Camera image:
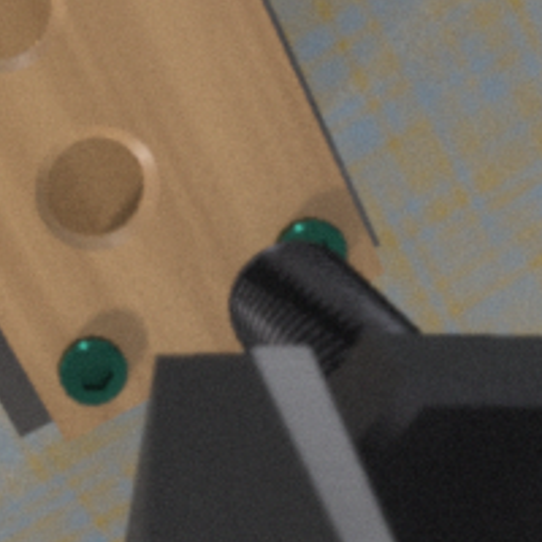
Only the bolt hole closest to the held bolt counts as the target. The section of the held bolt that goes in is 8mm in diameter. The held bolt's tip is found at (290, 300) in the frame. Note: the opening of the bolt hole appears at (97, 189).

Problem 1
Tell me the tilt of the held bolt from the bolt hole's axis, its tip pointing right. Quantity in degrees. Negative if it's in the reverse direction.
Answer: +4
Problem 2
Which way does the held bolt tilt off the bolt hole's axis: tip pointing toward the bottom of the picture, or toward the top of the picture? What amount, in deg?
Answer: up, 1°
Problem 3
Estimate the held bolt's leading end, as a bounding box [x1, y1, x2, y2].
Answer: [227, 239, 354, 358]
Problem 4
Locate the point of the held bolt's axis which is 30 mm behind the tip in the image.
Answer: (471, 519)
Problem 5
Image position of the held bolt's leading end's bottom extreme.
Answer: (283, 359)
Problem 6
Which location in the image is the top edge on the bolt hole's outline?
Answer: (99, 138)
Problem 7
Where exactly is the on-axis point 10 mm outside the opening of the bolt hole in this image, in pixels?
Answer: (117, 212)
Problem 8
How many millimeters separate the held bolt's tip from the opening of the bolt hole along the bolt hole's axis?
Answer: Unclear from nearly end-on: probably 28 to 40 mm. A side view would help.
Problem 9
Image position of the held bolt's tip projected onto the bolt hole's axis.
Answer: (203, 306)
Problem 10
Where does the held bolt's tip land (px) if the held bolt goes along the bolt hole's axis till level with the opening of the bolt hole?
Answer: (156, 185)
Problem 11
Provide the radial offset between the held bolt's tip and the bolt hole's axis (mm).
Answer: 5.3 mm
